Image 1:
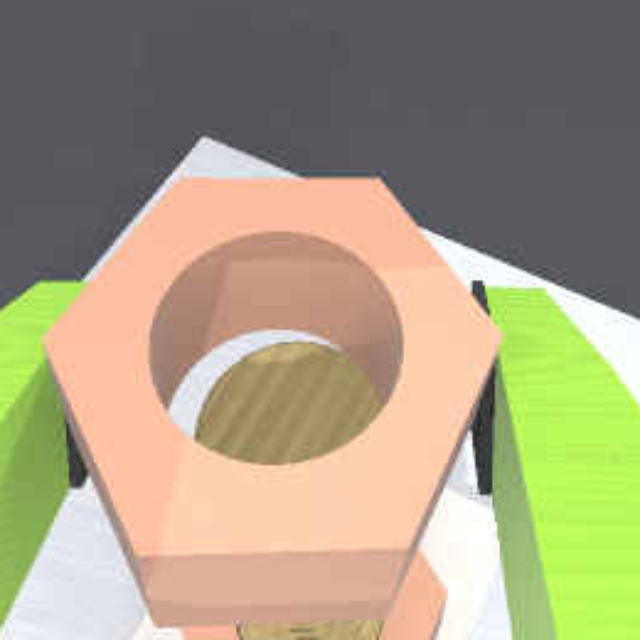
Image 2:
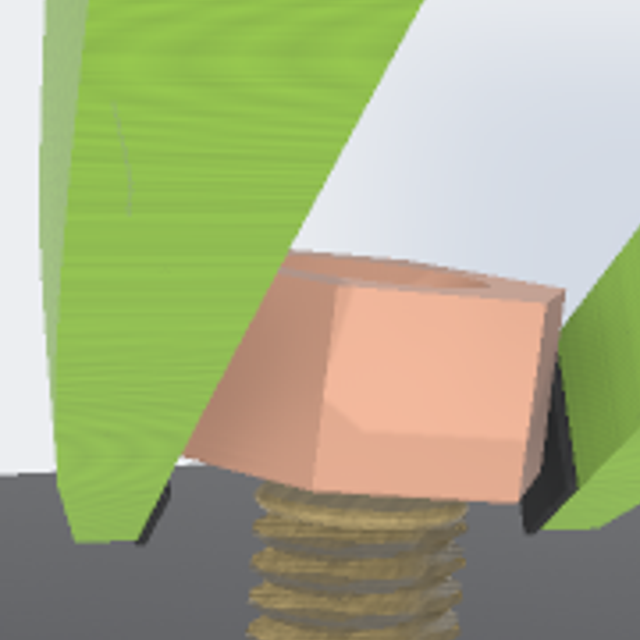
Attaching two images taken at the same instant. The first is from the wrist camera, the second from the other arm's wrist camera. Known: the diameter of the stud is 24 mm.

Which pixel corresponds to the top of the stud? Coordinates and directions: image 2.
(361, 491)
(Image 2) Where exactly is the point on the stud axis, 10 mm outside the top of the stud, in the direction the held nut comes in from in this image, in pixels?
(367, 399)
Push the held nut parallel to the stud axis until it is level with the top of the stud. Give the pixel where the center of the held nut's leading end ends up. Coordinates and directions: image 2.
(348, 494)
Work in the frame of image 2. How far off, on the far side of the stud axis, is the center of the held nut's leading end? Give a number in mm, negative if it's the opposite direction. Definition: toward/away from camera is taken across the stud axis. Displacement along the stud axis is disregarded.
-2.0
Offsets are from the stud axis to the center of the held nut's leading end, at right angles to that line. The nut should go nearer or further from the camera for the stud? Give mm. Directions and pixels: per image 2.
Further, 2.0 mm.
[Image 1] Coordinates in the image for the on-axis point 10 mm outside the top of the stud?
(290, 389)
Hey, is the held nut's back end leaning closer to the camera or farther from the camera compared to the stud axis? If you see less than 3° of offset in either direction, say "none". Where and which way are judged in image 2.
none
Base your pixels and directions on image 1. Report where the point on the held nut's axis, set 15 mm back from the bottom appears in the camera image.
(277, 364)
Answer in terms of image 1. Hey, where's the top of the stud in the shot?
(294, 430)
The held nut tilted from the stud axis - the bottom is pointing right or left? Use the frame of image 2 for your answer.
Left
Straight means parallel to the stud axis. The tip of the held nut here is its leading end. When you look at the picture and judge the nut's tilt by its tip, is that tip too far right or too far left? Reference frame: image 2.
The tip is too far left.
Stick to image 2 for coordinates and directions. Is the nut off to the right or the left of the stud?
It's off to the left.
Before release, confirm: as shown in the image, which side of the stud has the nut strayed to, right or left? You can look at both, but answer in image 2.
Left
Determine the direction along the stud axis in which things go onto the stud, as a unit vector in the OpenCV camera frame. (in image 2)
[-0.05, 0.97, 0.23]
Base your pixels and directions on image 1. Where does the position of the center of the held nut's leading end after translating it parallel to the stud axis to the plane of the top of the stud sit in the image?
(277, 442)
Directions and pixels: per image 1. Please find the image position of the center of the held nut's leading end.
(275, 429)
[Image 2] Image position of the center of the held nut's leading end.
(350, 462)
